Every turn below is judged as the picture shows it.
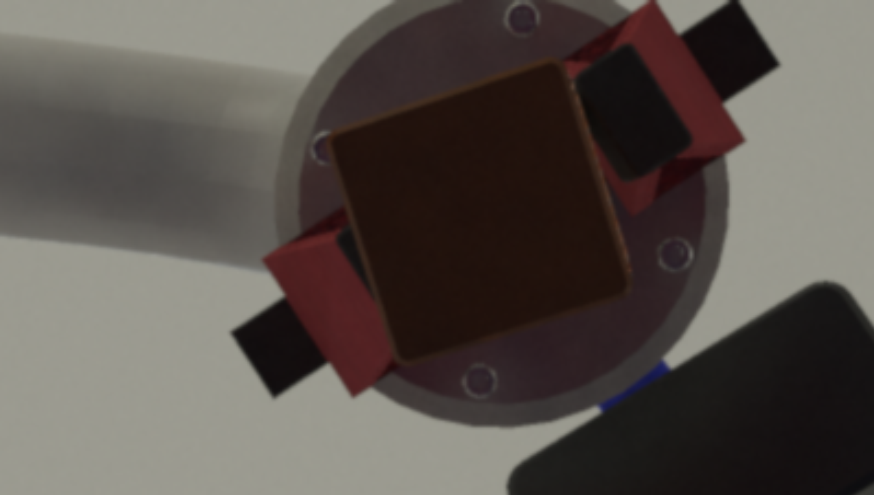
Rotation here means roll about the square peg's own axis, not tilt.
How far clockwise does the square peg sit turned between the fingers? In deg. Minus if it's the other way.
15
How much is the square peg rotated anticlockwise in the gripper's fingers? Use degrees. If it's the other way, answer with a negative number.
-15
